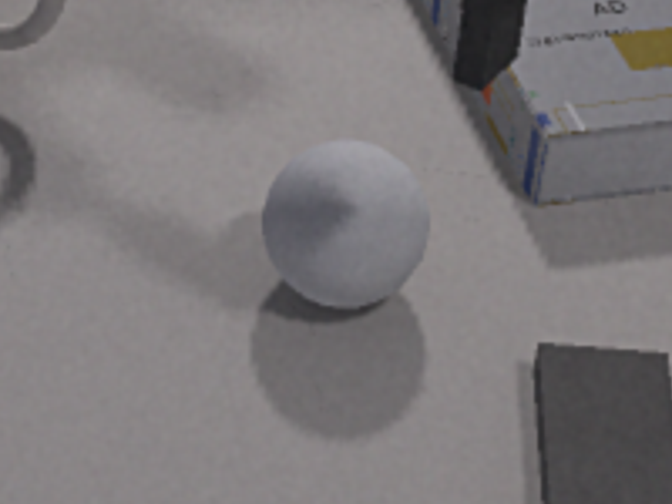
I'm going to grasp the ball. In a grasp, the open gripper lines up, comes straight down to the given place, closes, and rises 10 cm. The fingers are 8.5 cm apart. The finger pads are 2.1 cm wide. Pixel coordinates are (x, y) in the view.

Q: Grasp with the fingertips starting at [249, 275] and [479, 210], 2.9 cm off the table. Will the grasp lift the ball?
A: Yes
